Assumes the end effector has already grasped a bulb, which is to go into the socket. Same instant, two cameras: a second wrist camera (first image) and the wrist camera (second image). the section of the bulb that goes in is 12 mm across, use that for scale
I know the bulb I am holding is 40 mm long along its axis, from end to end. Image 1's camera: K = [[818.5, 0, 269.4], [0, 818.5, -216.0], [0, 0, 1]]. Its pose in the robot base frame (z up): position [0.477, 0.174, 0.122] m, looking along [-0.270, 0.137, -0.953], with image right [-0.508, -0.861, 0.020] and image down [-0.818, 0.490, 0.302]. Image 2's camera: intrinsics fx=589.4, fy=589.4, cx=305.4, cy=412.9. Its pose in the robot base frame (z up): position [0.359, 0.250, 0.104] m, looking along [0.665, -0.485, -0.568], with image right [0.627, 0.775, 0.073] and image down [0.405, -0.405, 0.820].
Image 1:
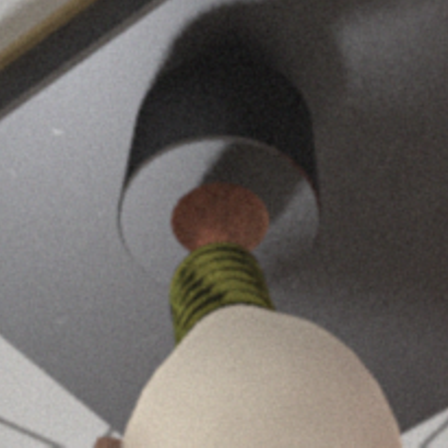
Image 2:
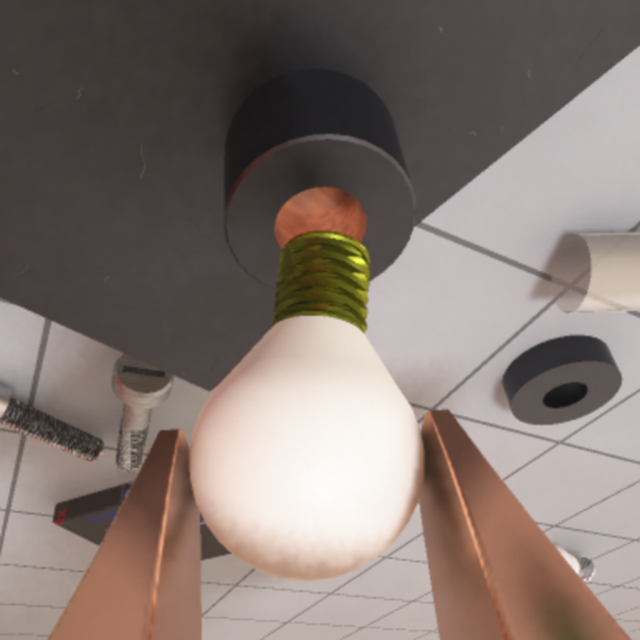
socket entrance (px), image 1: (219, 222)
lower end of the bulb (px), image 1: (216, 285)
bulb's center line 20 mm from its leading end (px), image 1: (246, 419)
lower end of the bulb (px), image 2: (325, 256)
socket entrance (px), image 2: (320, 228)
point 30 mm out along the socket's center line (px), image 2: (344, 401)
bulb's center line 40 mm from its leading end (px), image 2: (296, 574)
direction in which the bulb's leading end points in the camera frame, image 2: [0.09, -0.94, 0.34]
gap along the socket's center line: 7.9 mm
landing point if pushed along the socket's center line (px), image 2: (320, 218)
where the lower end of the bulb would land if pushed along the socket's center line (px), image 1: (218, 231)

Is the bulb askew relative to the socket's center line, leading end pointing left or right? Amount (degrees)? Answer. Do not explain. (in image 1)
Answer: left, 11°

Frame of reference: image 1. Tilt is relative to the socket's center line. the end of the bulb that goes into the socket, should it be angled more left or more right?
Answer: right

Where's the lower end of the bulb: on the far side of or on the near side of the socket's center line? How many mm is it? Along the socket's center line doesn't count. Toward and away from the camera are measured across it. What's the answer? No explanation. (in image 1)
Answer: far side, 1.6 mm

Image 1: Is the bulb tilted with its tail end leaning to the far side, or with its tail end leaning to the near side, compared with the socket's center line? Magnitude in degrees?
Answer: near side, 14°

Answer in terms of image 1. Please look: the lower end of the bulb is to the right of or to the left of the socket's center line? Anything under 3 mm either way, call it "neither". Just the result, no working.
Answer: neither
